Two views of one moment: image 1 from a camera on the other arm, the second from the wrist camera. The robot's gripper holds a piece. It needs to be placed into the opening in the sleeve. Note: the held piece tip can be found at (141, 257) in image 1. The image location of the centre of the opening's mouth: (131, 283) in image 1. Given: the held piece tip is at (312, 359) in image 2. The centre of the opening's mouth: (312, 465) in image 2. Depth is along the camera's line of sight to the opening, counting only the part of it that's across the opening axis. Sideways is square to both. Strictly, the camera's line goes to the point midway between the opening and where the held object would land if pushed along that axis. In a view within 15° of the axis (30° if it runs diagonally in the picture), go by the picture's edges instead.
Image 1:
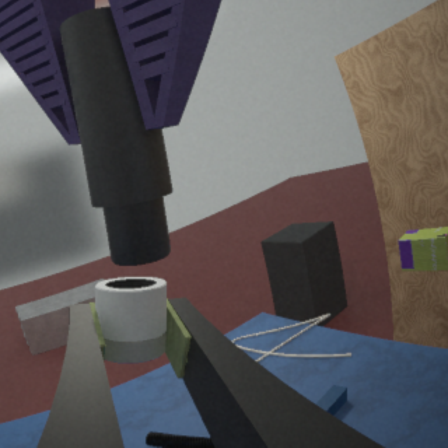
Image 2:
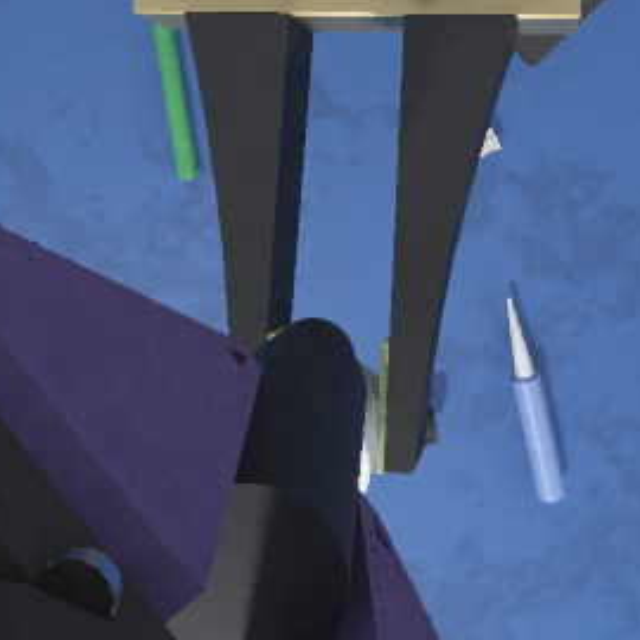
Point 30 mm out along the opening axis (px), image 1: (128, 192)
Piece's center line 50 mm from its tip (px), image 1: (107, 63)
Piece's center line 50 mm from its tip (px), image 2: (264, 520)
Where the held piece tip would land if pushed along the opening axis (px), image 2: (329, 329)
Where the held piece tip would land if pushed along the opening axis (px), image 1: (141, 304)

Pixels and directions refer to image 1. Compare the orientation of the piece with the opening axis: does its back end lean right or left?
Left

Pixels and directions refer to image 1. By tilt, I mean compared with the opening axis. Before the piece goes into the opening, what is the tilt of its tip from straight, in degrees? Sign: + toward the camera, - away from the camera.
-7°

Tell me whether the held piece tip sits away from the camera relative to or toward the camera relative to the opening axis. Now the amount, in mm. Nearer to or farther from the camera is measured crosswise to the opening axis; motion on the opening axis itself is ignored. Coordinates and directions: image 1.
Toward, 28.2 mm

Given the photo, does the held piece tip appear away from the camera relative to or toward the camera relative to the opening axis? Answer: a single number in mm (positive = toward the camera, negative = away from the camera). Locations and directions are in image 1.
+28.2
